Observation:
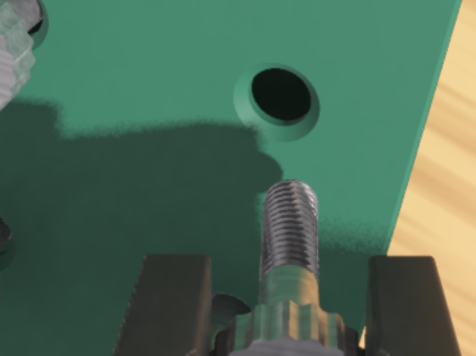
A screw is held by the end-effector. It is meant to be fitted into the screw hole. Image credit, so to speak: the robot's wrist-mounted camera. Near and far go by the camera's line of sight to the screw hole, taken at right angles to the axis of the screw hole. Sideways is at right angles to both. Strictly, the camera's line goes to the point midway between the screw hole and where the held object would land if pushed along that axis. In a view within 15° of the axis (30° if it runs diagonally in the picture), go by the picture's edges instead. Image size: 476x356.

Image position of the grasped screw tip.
[290, 200]

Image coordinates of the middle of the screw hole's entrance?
[276, 102]

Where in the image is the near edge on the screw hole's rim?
[289, 77]

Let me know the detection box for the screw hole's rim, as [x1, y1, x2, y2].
[244, 73, 308, 132]

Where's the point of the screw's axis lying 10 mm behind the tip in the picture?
[289, 273]

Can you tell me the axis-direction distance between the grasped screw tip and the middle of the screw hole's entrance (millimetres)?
5.0

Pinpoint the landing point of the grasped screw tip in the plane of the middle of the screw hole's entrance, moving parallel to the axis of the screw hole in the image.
[304, 170]

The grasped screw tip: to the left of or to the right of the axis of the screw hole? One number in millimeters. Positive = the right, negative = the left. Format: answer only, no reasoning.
5.3

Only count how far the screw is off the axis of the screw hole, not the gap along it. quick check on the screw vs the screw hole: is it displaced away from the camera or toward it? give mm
away from the camera, 5.3 mm

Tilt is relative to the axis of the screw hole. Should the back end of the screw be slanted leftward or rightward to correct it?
It should be slanted leftward.

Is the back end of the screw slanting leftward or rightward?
It slants rightward.
